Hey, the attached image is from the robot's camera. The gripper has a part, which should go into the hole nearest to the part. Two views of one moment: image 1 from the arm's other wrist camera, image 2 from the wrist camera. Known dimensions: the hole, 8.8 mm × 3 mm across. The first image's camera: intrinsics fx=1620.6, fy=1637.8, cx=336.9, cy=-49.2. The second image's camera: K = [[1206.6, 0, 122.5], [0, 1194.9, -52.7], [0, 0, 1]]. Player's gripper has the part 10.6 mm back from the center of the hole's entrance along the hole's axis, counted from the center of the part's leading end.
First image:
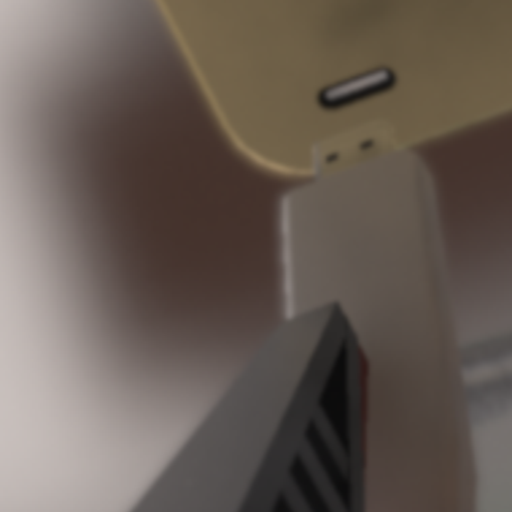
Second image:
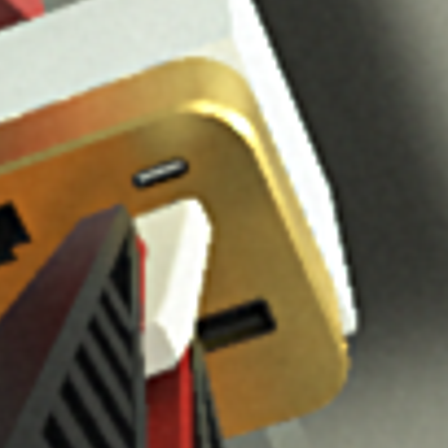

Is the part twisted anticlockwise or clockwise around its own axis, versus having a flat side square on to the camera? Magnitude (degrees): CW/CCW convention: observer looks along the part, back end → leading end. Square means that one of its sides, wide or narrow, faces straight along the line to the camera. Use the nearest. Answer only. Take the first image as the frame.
20° anticlockwise
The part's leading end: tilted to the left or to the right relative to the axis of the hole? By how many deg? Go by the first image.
4° left
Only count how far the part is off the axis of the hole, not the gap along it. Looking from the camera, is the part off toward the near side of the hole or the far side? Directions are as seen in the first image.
Near side
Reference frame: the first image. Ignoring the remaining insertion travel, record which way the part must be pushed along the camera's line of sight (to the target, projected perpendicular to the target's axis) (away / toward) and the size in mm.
Away, 1.1 mm
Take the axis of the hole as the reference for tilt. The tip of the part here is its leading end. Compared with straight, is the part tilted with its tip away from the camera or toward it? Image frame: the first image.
It's tilted with its tip toward the camera.
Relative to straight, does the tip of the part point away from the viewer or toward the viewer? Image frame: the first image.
toward
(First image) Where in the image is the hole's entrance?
[356, 89]
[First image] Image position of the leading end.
[352, 135]
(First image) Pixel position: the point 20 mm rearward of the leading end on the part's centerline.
[367, 293]
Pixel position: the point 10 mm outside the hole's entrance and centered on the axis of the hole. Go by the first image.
[357, 141]
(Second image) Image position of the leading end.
[160, 216]
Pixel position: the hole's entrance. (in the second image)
[160, 173]
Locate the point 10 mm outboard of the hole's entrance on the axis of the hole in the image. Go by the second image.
[157, 207]
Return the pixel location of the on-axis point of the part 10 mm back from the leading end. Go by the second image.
[153, 240]
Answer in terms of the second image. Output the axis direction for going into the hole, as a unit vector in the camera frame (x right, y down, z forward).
[0.06, -0.28, 0.96]
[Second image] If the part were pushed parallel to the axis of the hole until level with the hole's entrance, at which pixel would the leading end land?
[163, 180]
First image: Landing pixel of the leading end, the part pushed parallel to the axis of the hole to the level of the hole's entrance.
[352, 80]
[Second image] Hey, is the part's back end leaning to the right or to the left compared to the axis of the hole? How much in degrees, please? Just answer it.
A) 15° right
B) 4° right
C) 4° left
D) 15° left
C
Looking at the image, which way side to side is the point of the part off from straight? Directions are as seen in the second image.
Right
